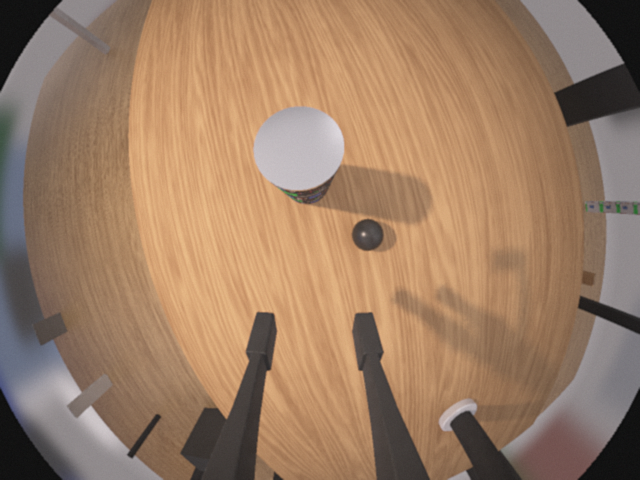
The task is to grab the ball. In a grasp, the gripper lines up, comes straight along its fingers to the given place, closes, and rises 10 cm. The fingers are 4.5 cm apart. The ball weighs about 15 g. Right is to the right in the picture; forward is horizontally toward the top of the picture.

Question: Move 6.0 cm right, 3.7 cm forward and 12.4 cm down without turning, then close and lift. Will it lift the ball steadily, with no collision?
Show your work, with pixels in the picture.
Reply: Open fingertips: [348, 238] and [386, 239]
Their height above the table: 1.8 cm
Way in: clear.
The fingers overlap it by 1.7 cm from their tips.
Width at the pads: 3.5 cm
Once gripped, the pads press on it about 10° from head-on.
Weight: about 15 g
Center of mass: [367, 234]
The pads can hold that.
Answer: Yes

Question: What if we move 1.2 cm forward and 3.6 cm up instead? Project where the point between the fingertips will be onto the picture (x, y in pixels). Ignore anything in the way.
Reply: [314, 337]

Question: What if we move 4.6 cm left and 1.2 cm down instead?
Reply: [243, 312]
